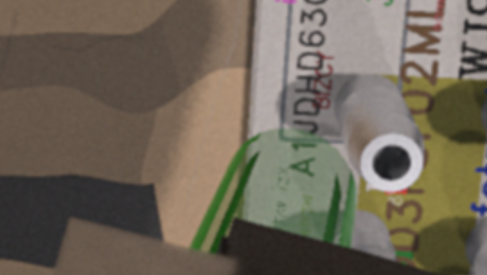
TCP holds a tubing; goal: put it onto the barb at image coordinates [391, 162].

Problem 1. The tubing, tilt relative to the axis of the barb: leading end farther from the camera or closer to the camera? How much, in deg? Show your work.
Leading end at [290, 190]
10 mm back along its center line: [276, 238]
If it were straight, that would be at [299, 245]
The difference has a component of 11.4 px closer to the camera
At about 9.63 px/mm, that's 11.4 / 9.63 = 1.2 mm
Its rear end leans asin(1.2 / 10) = 7° that way, so its leading end points farther from the camera
So: farther, 7°
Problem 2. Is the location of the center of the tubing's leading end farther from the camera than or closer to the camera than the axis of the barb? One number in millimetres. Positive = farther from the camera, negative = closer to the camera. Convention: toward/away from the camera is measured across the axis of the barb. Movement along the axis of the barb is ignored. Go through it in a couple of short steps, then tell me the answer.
Leading end at [290, 190], barb at [391, 162]
Gap along the axis ≈ 18.9 mm
Pushed straight on, it lands at [277, 113]
Its miss has a component of 78.6 px closer to the camera
Scale that way ≈ 7.27 px/mm
Offset = 78.6 / 7.27 = 10.8 mm
So: -10.8
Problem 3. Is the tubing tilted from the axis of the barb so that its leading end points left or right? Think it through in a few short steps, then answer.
Leading end at [290, 190]
10 mm back along its center line: [276, 238]
If it were straight, that would be at [299, 245]
The difference has a component of 20.4 px left
At about 10.6 px/mm, that's 20.4 / 10.6 = 1.9 mm
Its rear end leans asin(1.9 / 10) = 11° that way, so its leading end points right
So: right
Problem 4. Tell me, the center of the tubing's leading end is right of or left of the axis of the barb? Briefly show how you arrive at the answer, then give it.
Leading end at [290, 190], barb at [391, 162]
Gap along the axis ≈ 18.9 mm
Pushed straight on, it lands at [277, 113]
Its miss has a component of 95.1 px left
Scale that way ≈ 7.87 px/mm
Offset = 95.1 / 7.87 = 12.1 mm
So: left
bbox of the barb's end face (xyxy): [360, 134, 422, 191]
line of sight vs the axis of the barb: 30°
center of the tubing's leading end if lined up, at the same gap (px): [426, 248]
